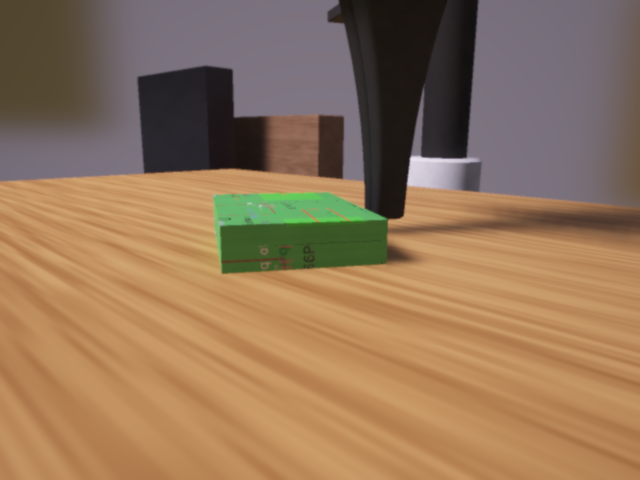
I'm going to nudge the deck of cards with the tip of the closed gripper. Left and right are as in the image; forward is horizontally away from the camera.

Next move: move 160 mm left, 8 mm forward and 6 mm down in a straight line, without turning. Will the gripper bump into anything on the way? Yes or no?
Yes
